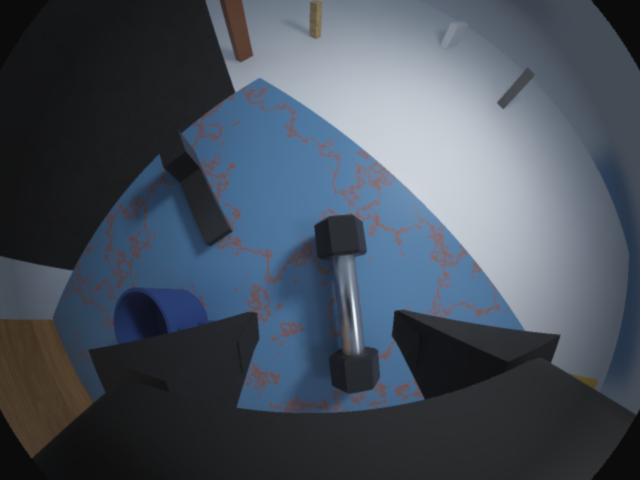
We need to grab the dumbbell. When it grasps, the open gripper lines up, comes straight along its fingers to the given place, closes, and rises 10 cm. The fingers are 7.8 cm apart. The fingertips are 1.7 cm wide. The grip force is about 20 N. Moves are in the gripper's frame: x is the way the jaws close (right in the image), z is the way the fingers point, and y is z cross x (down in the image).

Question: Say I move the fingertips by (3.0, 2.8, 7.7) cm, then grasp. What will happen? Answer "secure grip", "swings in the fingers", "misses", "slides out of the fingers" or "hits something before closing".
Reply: misses

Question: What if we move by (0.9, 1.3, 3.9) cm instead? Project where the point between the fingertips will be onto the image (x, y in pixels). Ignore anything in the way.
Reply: (335, 320)

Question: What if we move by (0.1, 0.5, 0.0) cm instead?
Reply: (328, 334)
